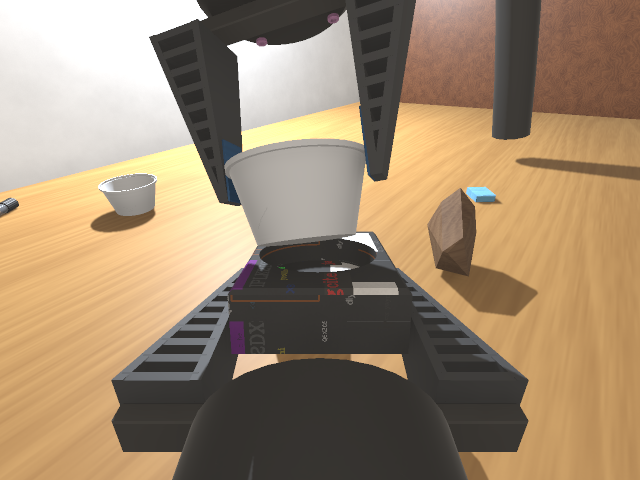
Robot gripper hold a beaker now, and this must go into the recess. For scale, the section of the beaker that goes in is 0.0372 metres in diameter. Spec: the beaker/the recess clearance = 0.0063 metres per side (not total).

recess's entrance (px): (318, 252)
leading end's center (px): (307, 240)
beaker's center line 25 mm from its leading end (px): (299, 175)
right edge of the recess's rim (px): (375, 251)
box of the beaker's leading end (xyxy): [257, 234, 355, 246]
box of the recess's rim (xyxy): [259, 237, 376, 272]
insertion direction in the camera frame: [0.00, 0.97, 0.26]
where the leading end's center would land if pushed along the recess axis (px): (307, 263)
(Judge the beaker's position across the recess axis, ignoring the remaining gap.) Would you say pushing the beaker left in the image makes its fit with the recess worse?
Yes
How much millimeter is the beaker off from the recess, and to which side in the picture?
4.4 mm to the left
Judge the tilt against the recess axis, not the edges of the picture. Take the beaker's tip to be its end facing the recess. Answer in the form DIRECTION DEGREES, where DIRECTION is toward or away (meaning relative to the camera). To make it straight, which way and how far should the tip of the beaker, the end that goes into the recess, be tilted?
away 18
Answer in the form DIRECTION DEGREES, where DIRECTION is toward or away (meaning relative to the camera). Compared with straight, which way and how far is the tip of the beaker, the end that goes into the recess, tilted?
toward 18
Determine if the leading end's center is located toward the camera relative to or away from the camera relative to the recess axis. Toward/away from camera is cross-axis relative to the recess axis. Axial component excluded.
toward
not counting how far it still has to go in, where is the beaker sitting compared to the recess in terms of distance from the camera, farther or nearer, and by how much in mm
nearer, 15.6 mm
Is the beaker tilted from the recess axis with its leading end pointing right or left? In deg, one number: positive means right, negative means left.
6
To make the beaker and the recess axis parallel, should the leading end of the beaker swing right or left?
left
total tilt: 19 degrees
